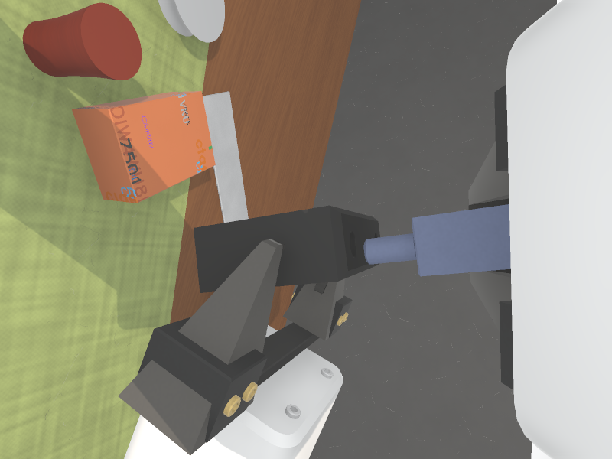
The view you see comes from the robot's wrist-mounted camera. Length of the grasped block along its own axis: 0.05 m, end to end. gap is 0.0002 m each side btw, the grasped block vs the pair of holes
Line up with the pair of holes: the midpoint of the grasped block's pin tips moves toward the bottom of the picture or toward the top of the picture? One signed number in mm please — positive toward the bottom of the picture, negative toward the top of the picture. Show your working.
Leading end at (378, 249), pair of holes at (366, 243)
Gap along the axis ≈ 5.1 mm
Pushed straight in, it lands at (363, 251)
Its miss has a component of 7.5 px toward the bottom of the picture
Scale that way ≈ 3.0 px/mm
Offset = 7.5 / 3.0 = 2.5 mm
So: -2.5
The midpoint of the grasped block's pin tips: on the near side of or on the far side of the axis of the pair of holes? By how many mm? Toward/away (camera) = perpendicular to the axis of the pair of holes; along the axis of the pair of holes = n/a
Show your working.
Leading end at (378, 249), pair of holes at (366, 243)
Gap along the axis ≈ 5.1 mm
Pushed straight in, it lands at (363, 251)
Its miss has a component of 4.5 px to the near side
Scale that way ≈ 0.65 px/mm
Offset = 4.5 / 0.65 = 6.9 mm
So: Near side, 6.9 mm
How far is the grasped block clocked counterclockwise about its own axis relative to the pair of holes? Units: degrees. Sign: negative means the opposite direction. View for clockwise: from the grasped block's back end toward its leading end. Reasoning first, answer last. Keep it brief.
Across its leading end, its midline runs from (377, 239) to (380, 259)
Matched to the pair of holes, that would run from (377, 239) to (380, 259)
So it's rolled about 0°
So: 0
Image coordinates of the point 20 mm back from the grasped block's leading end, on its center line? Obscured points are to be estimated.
(445, 242)
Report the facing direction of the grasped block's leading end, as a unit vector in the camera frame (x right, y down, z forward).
[-0.93, 0.13, 0.35]
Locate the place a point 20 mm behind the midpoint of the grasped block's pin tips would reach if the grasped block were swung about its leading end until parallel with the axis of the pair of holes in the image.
(445, 242)
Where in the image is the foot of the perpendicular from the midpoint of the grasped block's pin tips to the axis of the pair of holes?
(381, 241)
